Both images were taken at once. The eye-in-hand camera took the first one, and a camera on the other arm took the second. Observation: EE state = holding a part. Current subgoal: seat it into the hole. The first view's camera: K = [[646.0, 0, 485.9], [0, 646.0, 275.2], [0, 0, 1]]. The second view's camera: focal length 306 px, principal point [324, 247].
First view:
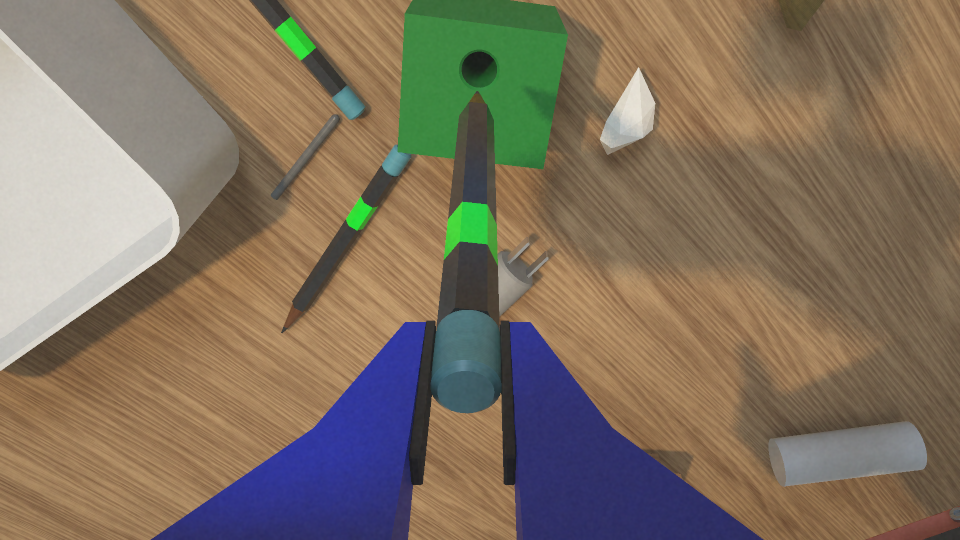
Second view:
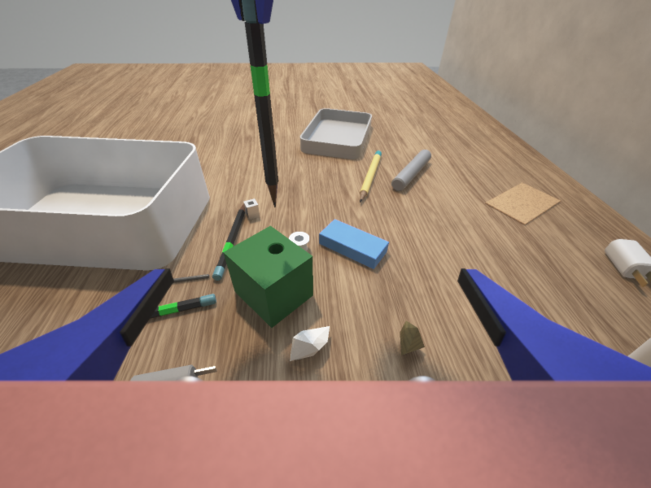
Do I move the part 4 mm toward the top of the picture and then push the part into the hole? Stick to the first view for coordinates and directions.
Not yet. That move goes the wrong way. Move the part 4 mm toward the bottom of the picture. Then guide it straight in.
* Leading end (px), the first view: [477, 92]
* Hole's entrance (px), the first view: [479, 70]
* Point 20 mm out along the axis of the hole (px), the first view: [478, 86]
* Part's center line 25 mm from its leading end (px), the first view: [476, 120]
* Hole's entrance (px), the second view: [275, 248]
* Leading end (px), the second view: [275, 207]
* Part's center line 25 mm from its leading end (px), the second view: [271, 179]
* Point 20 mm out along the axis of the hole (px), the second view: [273, 230]
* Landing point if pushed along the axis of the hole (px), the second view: [279, 245]
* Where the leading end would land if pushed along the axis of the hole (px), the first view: [479, 58]

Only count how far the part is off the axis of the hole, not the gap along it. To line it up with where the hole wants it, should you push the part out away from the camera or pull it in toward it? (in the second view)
Pull in

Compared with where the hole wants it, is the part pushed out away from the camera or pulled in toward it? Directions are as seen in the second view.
Pushed out
